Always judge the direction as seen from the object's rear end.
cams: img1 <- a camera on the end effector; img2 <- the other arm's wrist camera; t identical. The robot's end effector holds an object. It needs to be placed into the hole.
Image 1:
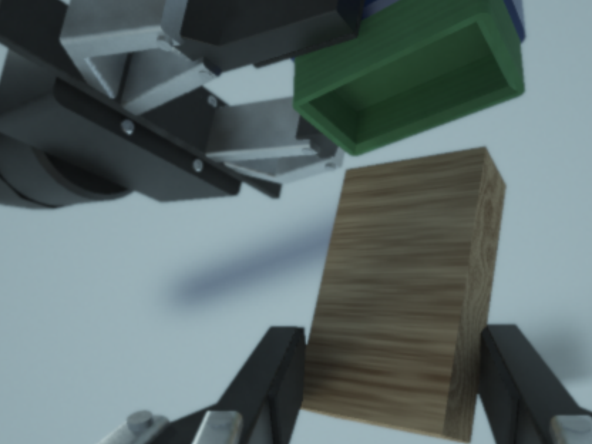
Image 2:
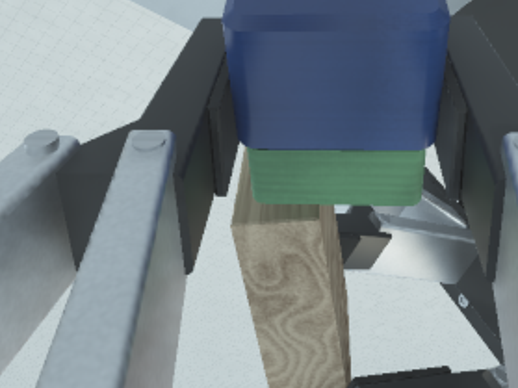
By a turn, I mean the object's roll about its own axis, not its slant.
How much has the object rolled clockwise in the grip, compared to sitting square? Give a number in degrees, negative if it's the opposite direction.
-27
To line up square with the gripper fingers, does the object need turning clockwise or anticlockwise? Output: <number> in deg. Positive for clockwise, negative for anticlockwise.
27
